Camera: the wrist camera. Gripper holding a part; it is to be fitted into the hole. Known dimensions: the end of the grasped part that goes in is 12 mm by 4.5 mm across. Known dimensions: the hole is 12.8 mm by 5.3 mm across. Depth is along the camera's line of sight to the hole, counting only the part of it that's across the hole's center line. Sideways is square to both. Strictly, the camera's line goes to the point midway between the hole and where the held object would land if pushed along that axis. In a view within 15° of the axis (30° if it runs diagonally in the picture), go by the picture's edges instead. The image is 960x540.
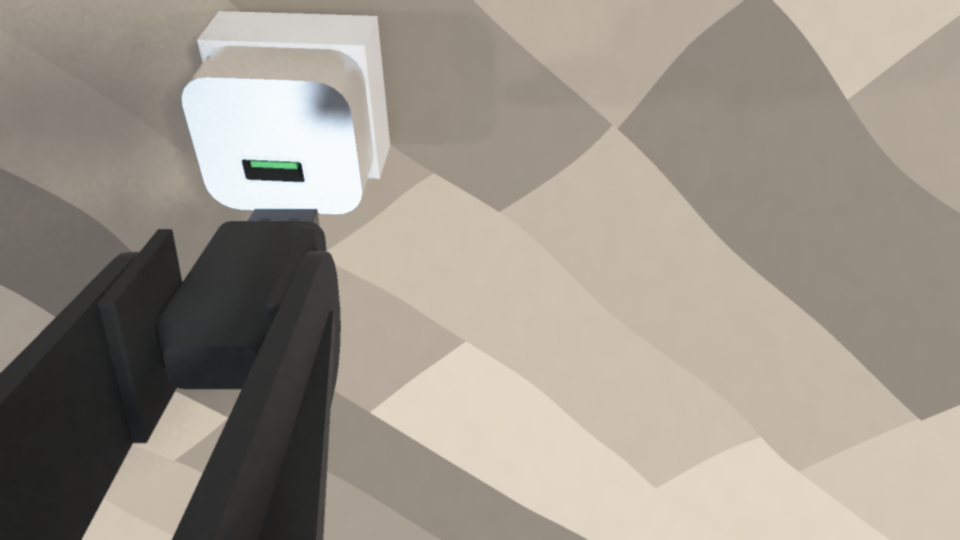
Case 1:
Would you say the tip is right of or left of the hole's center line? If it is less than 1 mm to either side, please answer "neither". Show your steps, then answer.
Tip at [287, 218], hole at [273, 170]
Gap along the axis ≈ 18.1 mm
Pushed straight in, it lands at [310, 164]
Its miss has a component of 31.5 px right
Scale that way ≈ 5.02 px/mm
Offset = 31.5 / 5.02 = 6.3 mm
Final answer: Right
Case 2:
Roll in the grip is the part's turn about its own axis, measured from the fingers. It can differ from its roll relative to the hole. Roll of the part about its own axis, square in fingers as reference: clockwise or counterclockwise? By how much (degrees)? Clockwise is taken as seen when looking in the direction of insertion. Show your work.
Across its tip, its midline runs from [255, 218] to [319, 218]
Square in the fingers, that would run from [255, 218] to [319, 218]
So it's rolled about 0°
Final answer: 0°
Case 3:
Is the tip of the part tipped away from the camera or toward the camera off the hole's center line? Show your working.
Tip at [287, 218]
30 mm back along its center line: [248, 297]
If it were straight, that would be at [237, 333]
The difference has a component of 32.2 px toward the camera
At about 4.16 px/mm, that's 32.2 / 4.16 = 7.7 mm
Its rear end leans asin(7.7 / 30) = 15° that way, so its tip points away from the camera
Final answer: Away
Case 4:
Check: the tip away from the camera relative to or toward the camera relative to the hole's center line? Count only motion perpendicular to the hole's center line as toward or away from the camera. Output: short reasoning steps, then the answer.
Tip at [287, 218], hole at [273, 170]
Gap along the axis ≈ 18.1 mm
Pushed straight in, it lands at [310, 164]
Its miss has a component of 21.7 px toward the camera
Scale that way ≈ 3.78 px/mm
Offset = 21.7 / 3.78 = 5.7 mm
Final answer: Toward
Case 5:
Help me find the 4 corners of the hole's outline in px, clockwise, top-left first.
[240, 158], [301, 161], [305, 182], [245, 179]
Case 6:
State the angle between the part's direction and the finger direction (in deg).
0°
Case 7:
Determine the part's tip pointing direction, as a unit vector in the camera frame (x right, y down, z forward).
[0.00, -0.47, 0.89]
